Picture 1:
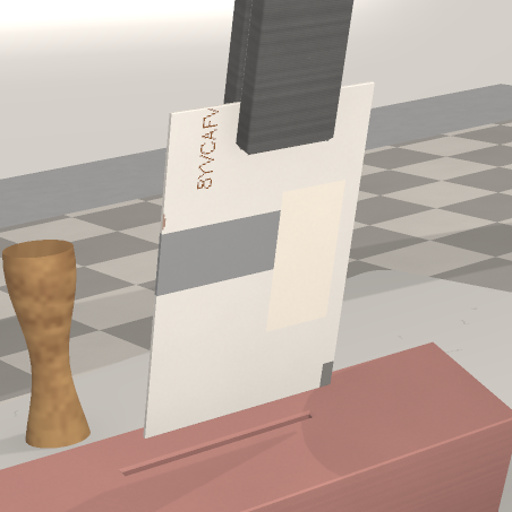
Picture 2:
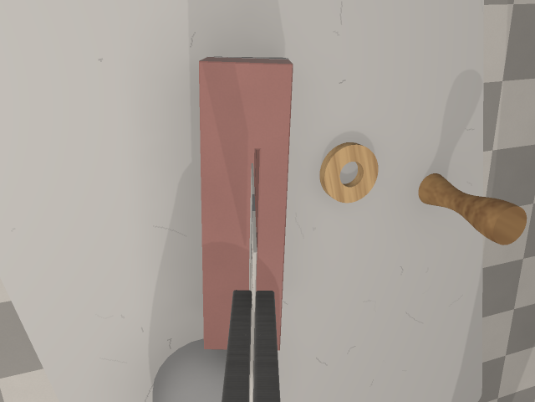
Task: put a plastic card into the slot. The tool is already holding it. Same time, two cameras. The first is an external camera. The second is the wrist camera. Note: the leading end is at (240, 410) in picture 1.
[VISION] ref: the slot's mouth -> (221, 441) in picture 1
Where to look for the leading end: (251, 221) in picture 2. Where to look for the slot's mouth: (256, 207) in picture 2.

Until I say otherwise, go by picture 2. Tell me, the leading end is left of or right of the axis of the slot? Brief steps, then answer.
Leading end at (251, 221), slot at (256, 207)
Gap along the axis ≈ 10.6 mm
Pushed straight in, it lands at (251, 213)
Its miss has a component of 4.8 px left
Scale that way ≈ 2.14 px/mm
Offset = 4.8 / 2.14 = 2.2 mm
=> Left
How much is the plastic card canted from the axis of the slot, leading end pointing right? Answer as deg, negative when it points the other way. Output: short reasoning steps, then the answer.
Leading end at (251, 221)
50 mm back along its center line: (252, 277)
If it were straight, that would be at (248, 276)
The difference has a component of 3.6 px right
At about 2.88 px/mm, that's 3.6 / 2.88 = 1.2 mm
Its back end leans asin(1.2 / 50) = 1° that way, so its leading end points left
=> -1
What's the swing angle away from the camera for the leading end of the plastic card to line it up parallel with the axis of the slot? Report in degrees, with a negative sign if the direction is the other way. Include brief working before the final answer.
Leading end at (251, 221)
50 mm back along its center line: (252, 277)
If it were straight, that would be at (248, 276)
The difference has a component of 0.7 px away from the camera
At about 2.57 px/mm, that's 0.7 / 2.57 = 0.3 mm
Its back end leans asin(0.3 / 50) = 0° that way
=> 0
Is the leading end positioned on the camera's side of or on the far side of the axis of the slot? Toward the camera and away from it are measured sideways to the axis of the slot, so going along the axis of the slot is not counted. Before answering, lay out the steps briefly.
Picture 2: leading end at (251, 221), slot at (256, 207)
Picture 1: leading end at (240, 410), slot at (221, 441)
Let g be the gap along the axis, d the offset away from picture 2's camera, and s the offset to the right in picture 2
s ≈ -2.3 mm
In picture 2 it looks 6.4 mm out along the axis: 0.35 g + 0.94 d + 0.01 s = 6.4
In picture 1 it looks 8.3 mm out along the axis: 0.79 g + 0.35 d + 0.5 s = 8.3
Solving: g = 10.7 mm, d = 2.8 mm
=> Far side
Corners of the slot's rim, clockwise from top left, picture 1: (124, 469), (307, 412), (310, 416), (128, 473)
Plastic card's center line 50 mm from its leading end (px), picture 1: (260, 236)
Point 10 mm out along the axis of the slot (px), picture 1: (225, 409)
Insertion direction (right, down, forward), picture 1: [-0.17, 0.86, 0.49]
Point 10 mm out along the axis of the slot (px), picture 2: (256, 215)
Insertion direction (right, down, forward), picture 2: [-0.01, -0.34, 0.94]
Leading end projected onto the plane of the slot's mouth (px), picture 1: (236, 443)
